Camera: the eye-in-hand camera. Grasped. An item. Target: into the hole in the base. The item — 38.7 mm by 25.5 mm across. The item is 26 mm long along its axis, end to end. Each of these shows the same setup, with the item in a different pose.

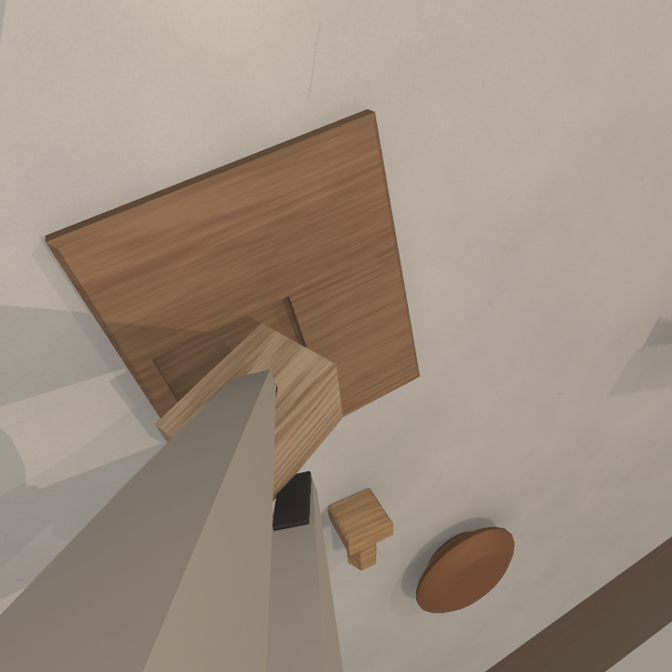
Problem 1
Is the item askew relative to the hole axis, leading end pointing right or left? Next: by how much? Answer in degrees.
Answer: 25.5° left
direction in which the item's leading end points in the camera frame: [-0.80, -0.42, 0.44]

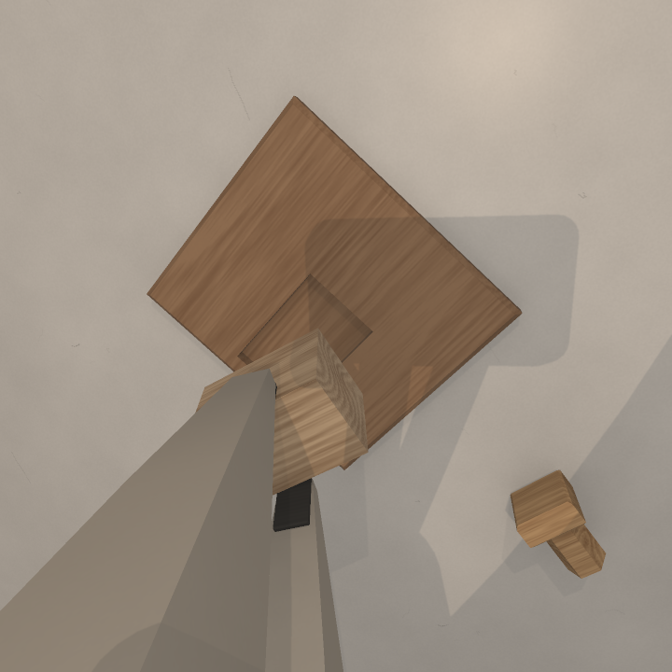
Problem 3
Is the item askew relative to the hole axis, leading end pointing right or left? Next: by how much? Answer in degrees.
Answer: 11.6° left
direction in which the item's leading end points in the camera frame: [-0.01, -0.48, 0.88]

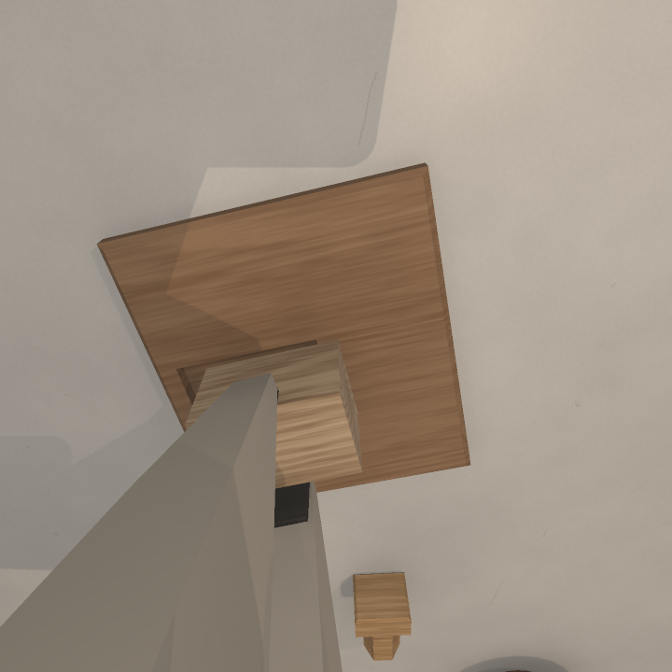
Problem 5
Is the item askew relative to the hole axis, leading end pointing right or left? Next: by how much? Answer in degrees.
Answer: 0.0°
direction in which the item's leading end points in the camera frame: [-0.01, -0.48, 0.88]

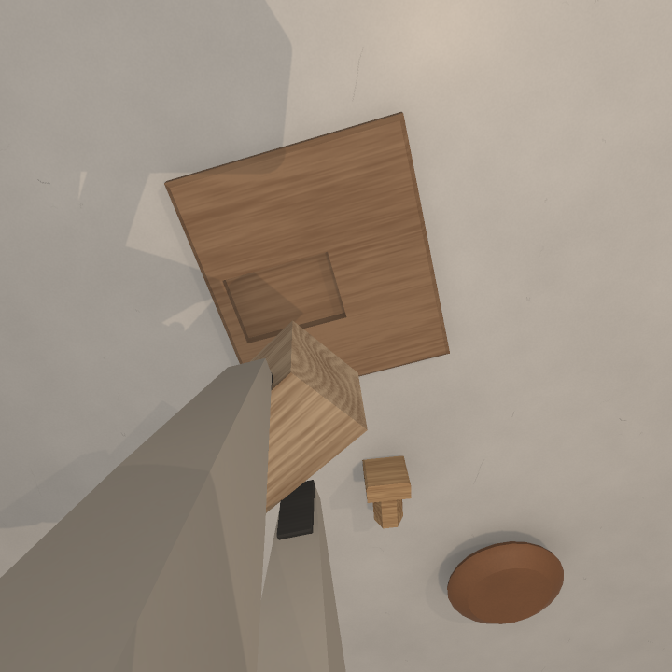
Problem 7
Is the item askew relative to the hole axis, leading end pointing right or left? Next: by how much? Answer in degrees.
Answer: 0.6° left
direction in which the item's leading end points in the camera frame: [-0.06, -0.49, 0.87]

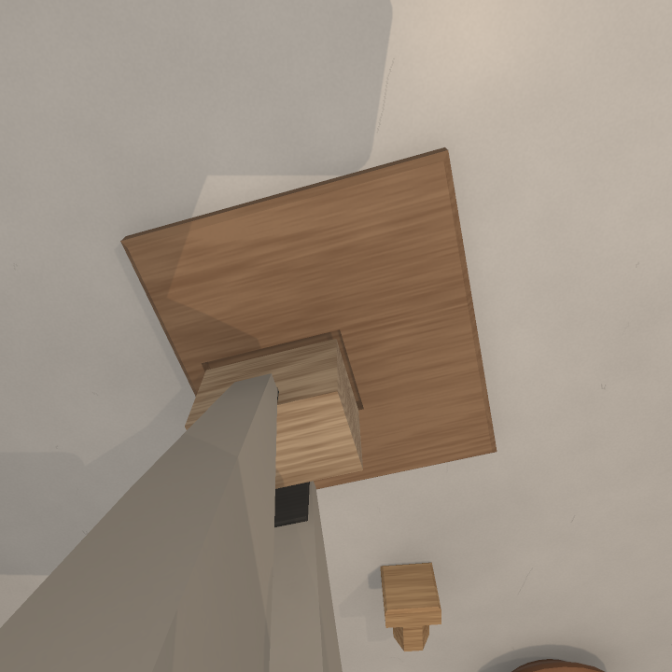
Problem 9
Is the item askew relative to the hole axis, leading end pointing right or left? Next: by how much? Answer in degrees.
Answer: 0.0°
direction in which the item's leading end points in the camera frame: [-0.01, -0.48, 0.88]

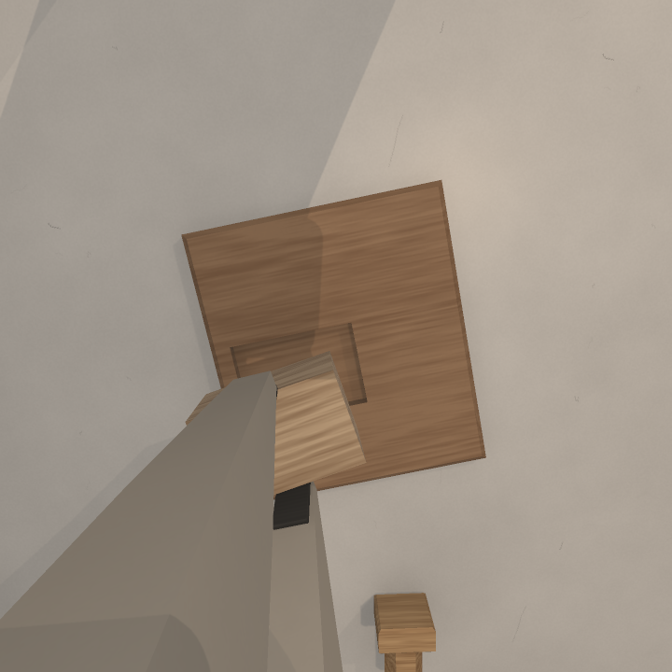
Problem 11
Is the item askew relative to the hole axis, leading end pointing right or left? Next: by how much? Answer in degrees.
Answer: 1.2° left
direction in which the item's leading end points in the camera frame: [-0.04, -0.16, 0.99]

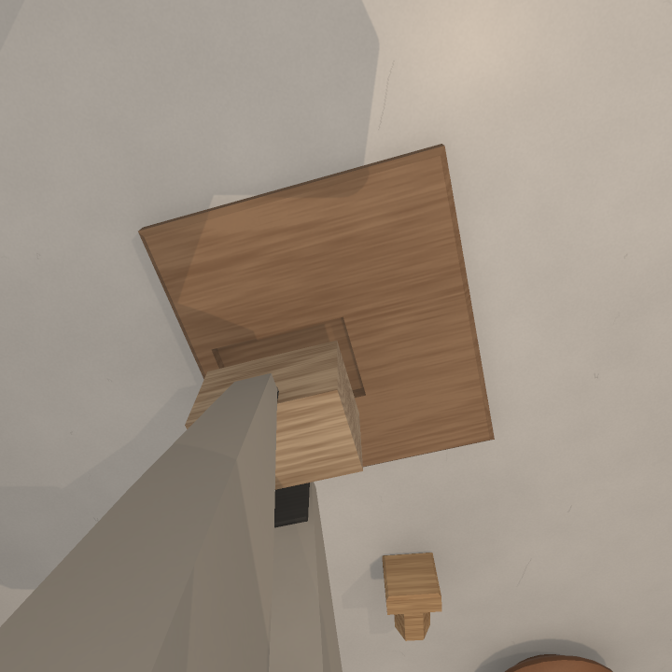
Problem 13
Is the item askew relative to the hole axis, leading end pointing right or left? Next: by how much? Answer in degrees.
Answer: 0.0°
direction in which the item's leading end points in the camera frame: [0.00, -0.45, 0.89]

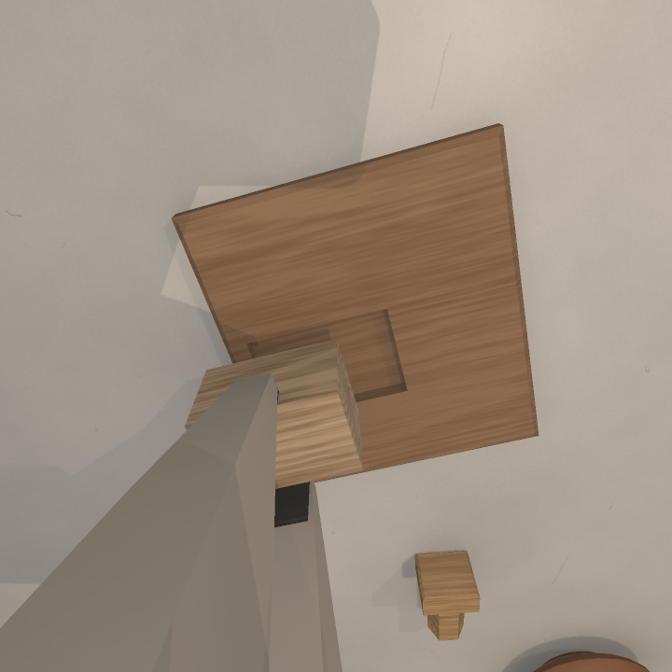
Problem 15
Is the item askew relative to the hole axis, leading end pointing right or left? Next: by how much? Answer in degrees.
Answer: 0.3° left
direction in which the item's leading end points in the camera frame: [-0.01, -0.48, 0.88]
